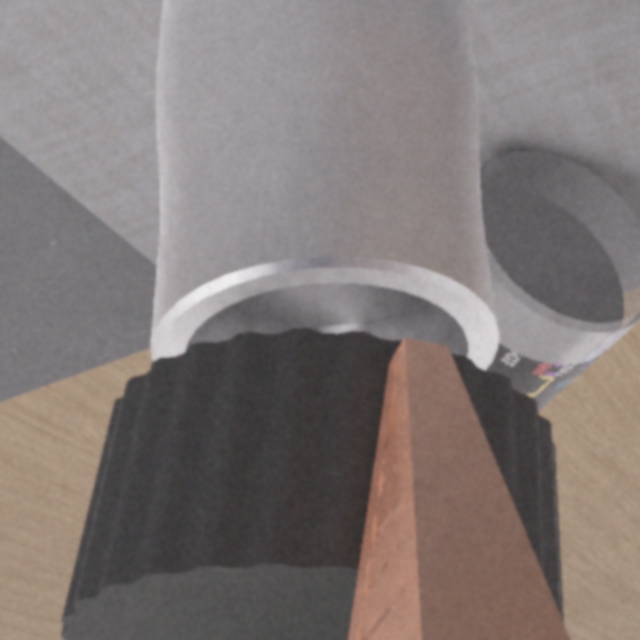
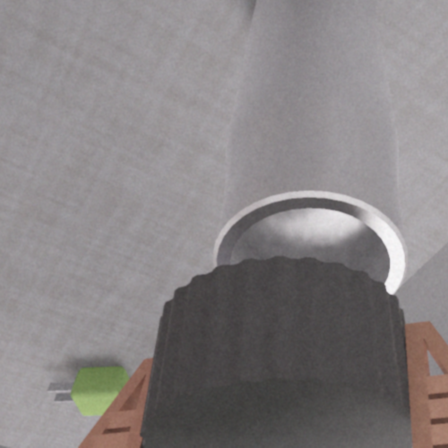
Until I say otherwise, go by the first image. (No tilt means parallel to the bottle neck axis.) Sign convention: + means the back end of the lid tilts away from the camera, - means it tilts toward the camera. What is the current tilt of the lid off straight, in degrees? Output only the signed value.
-2

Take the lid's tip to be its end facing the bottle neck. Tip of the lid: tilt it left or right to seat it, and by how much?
Left by 7°

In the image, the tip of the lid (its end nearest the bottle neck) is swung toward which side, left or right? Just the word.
right

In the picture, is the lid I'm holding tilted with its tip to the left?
No

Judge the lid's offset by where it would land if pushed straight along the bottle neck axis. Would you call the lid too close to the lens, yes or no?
Yes

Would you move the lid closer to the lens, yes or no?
No
